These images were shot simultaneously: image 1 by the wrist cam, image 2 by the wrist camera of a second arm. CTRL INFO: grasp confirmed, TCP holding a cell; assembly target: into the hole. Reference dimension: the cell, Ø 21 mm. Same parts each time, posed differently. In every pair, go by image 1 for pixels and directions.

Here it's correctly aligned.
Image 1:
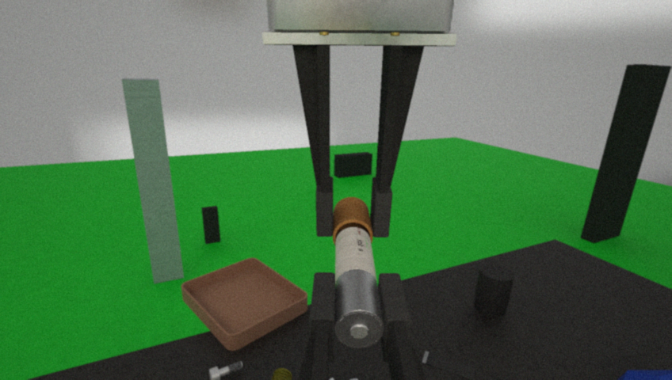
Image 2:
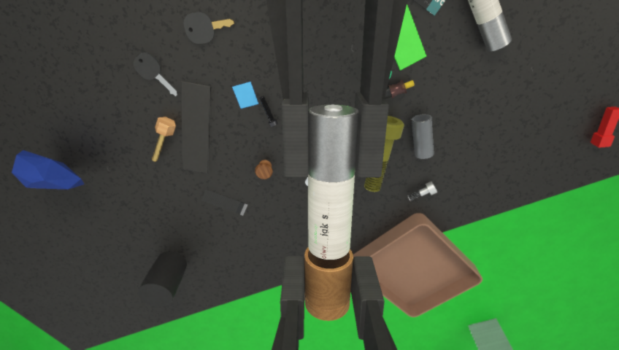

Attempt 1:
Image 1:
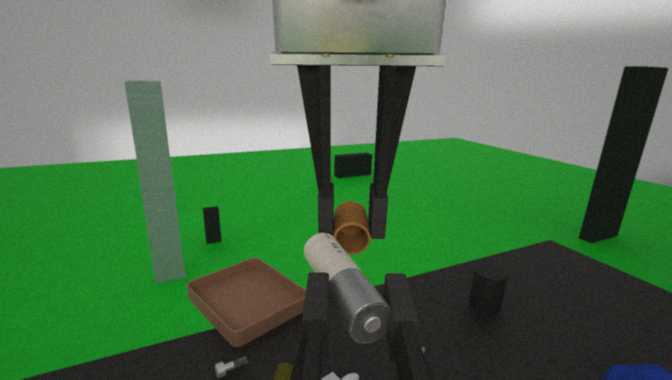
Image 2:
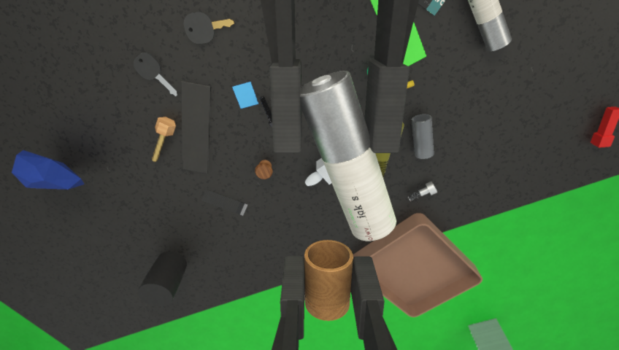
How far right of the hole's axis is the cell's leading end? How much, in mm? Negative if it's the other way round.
-20

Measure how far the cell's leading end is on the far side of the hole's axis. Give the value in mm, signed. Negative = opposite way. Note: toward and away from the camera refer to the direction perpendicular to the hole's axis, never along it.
-7

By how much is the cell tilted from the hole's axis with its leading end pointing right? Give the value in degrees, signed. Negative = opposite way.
-21.0
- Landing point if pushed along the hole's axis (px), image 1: (322, 229)

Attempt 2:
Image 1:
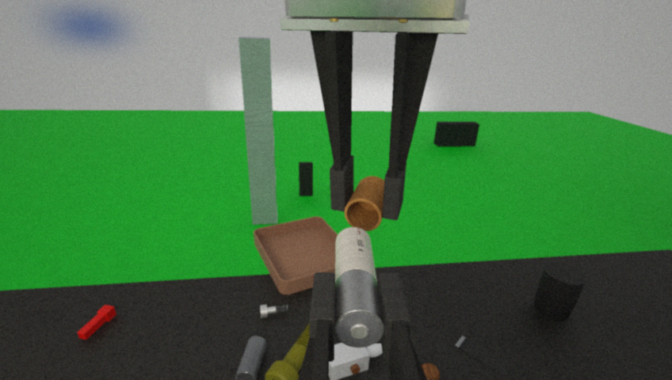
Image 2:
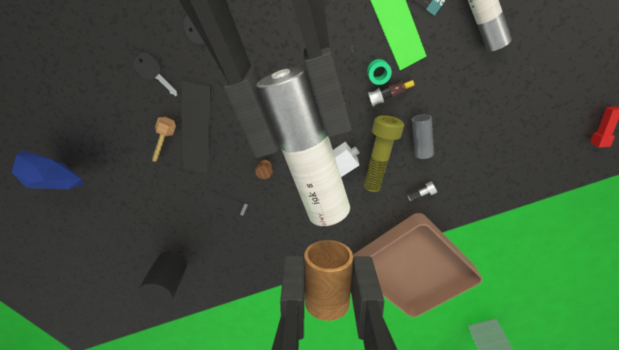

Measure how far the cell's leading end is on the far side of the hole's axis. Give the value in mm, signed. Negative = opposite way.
+4

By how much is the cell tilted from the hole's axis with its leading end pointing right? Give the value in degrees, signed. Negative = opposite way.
-14.4
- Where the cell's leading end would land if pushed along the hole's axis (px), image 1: (362, 221)
